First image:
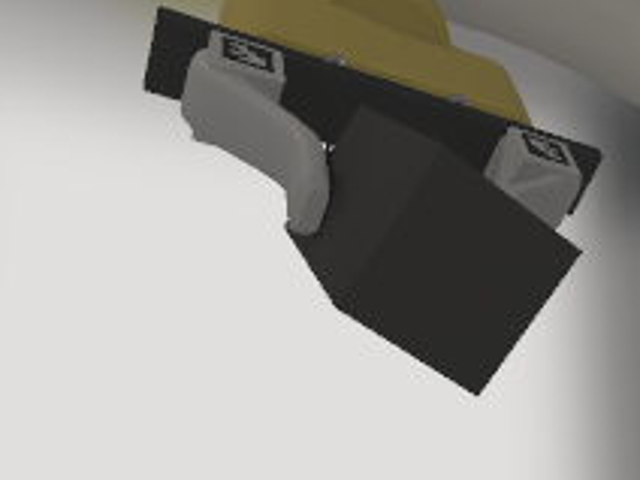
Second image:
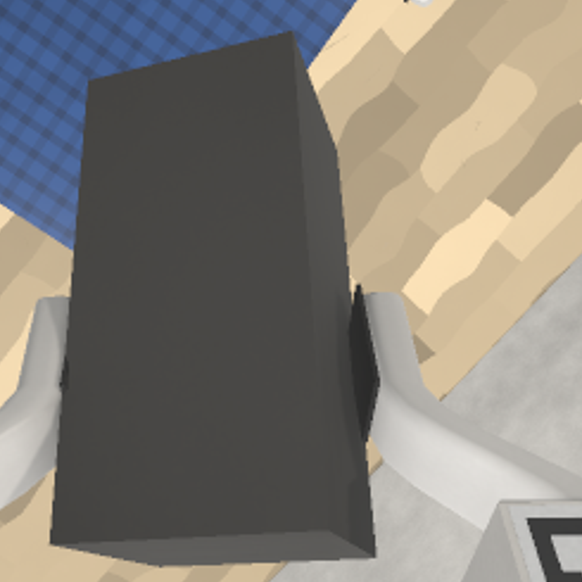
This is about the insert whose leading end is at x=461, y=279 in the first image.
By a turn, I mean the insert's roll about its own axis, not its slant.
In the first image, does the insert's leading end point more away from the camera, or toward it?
toward
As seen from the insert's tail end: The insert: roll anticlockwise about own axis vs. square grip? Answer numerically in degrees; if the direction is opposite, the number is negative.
19
